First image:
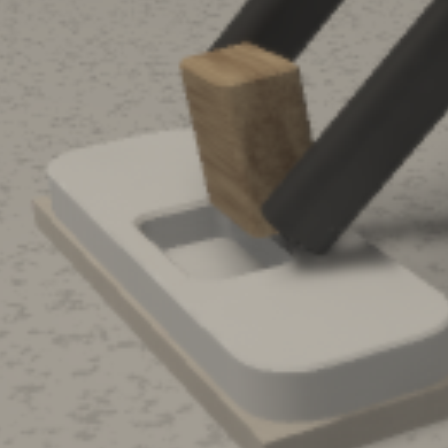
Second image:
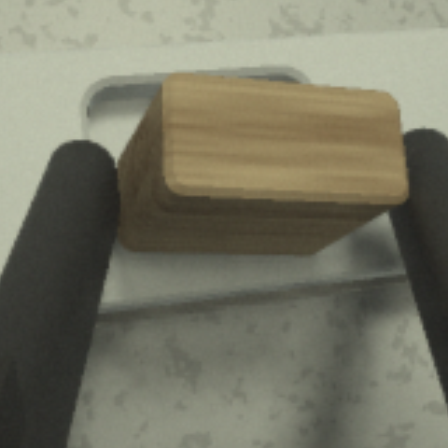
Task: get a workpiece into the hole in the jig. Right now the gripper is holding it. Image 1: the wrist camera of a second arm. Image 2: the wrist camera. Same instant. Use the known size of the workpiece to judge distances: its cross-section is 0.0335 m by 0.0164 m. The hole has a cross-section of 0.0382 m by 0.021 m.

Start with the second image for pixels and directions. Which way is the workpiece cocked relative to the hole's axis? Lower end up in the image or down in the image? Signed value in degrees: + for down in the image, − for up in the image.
+5
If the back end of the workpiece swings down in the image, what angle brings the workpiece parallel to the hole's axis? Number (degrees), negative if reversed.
+5
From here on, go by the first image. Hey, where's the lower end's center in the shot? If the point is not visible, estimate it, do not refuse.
(266, 211)
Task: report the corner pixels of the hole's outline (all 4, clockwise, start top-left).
(131, 218), (223, 196), (300, 257), (202, 282)
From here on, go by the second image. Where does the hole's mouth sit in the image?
(206, 136)
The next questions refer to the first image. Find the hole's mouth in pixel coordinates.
(213, 236)
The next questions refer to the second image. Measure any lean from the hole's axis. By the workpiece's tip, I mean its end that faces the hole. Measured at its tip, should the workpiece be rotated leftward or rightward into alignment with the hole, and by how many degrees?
Rightward, 7°
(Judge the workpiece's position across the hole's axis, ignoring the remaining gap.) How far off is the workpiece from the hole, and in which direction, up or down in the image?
12.2 mm down
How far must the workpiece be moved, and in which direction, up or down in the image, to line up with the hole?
12.2 mm up
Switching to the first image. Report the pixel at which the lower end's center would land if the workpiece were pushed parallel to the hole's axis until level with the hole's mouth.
(267, 223)
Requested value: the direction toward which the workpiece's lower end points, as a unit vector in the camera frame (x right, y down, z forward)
[0.16, 0.90, 0.41]
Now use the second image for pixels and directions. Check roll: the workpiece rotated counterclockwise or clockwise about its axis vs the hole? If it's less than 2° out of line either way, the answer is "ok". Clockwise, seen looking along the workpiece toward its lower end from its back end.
clockwise
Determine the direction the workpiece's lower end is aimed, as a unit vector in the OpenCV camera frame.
[-0.33, 0.32, 0.89]
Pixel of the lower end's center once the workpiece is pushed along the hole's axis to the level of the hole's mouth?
(217, 208)
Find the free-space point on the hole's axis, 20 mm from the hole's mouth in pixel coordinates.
(229, 98)
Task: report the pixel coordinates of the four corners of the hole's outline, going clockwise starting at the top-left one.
(84, 84), (306, 70), (325, 186), (98, 210)
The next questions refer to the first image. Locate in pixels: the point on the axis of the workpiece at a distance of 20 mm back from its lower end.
(247, 117)
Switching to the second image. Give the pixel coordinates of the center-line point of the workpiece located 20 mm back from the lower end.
(261, 165)
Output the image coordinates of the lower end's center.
(219, 205)
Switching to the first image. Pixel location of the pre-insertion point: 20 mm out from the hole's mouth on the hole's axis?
(203, 143)
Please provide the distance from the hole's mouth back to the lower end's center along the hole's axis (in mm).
2.6
